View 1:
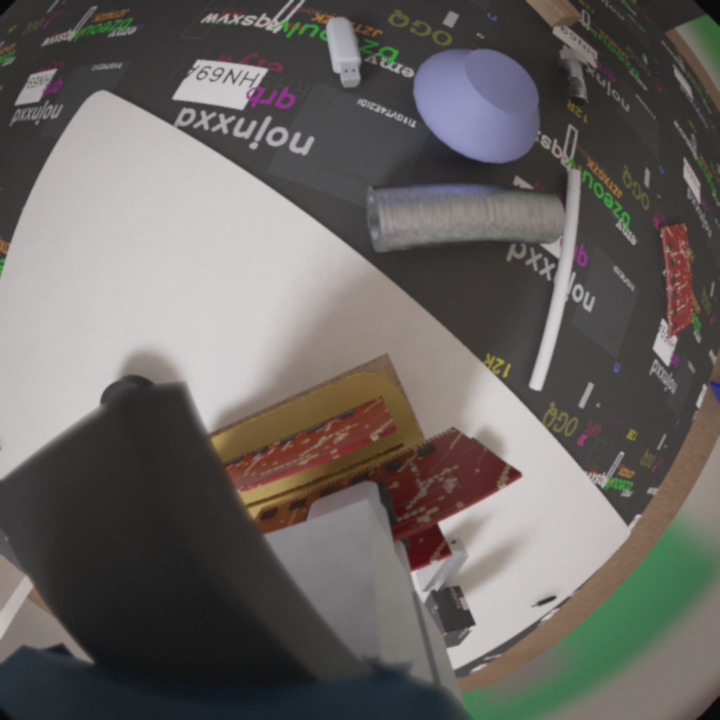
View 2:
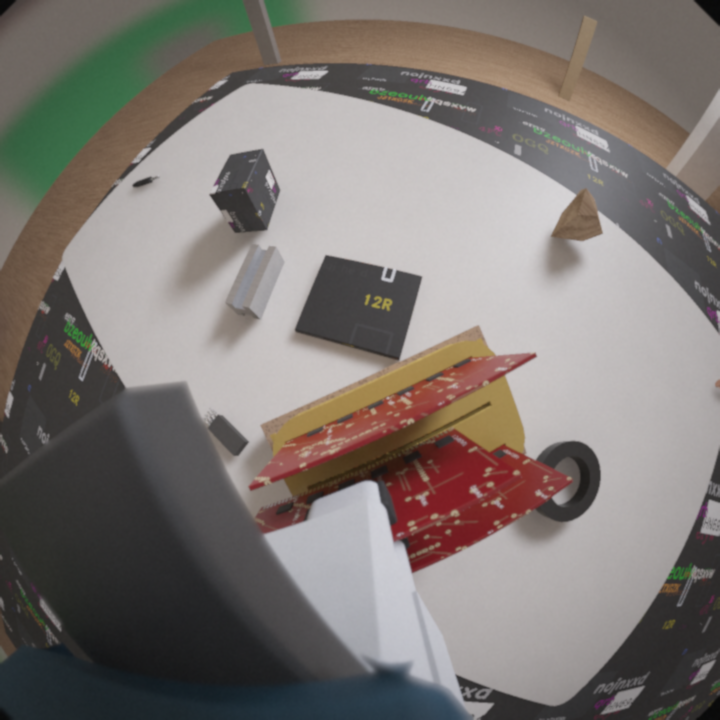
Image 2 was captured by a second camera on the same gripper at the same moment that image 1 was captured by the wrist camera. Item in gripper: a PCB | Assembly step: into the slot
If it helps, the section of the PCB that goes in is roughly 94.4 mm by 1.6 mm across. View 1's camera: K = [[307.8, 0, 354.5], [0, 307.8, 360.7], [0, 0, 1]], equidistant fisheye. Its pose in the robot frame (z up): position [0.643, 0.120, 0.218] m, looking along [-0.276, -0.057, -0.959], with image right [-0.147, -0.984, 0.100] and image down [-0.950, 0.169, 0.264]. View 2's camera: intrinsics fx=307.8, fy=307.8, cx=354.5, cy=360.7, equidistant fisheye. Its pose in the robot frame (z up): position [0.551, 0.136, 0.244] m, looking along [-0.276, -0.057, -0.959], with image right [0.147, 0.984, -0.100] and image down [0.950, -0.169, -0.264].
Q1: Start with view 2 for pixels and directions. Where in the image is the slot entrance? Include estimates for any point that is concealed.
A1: [401, 449]
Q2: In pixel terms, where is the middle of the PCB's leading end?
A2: [354, 473]
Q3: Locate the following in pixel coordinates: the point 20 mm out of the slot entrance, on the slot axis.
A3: [409, 462]
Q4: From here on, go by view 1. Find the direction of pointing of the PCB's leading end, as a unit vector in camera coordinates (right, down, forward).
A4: [0.00, 0.00, 1.00]
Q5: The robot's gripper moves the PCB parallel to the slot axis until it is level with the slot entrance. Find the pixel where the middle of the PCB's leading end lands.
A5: [355, 467]
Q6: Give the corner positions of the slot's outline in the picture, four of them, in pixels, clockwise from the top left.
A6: [231, 509], [398, 445], [399, 449], [233, 512]
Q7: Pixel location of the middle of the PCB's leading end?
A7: [355, 473]
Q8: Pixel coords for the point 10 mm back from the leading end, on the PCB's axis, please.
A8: [355, 482]
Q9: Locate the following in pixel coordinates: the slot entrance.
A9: [309, 484]
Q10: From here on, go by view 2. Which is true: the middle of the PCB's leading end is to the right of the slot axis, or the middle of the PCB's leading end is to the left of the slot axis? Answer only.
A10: Left
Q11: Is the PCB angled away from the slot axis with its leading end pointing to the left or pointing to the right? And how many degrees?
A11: Right, 1 degree
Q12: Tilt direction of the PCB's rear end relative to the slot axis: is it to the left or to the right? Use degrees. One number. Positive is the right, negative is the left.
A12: -1
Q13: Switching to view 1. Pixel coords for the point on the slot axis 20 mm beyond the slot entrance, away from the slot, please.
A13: [301, 503]
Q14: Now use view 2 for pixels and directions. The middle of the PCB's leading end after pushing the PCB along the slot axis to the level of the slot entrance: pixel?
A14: [354, 468]
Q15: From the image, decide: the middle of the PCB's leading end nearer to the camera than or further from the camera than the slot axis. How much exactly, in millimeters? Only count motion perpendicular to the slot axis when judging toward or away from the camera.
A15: Further, 3 mm
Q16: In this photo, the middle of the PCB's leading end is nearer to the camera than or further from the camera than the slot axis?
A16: Further
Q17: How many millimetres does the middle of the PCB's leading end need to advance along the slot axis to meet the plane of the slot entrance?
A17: 7 mm
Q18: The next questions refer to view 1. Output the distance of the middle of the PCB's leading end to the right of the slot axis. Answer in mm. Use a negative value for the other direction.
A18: 19
